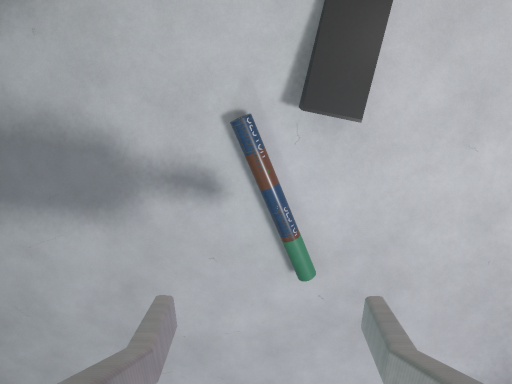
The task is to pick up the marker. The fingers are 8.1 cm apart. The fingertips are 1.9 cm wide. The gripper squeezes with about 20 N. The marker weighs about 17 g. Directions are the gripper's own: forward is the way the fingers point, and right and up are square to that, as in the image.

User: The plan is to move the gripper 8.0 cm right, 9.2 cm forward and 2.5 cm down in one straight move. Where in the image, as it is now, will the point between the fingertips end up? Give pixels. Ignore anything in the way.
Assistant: (373, 248)

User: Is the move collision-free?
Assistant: Yes.
